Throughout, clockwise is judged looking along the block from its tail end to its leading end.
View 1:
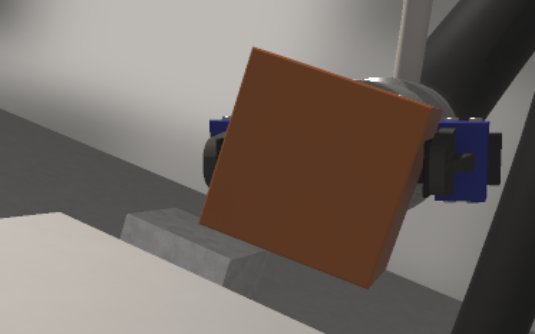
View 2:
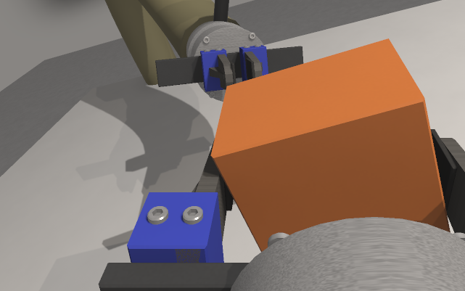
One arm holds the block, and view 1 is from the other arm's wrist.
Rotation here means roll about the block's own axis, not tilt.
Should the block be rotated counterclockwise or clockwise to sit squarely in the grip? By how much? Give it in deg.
18.2° clockwise
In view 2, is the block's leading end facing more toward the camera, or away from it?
Away
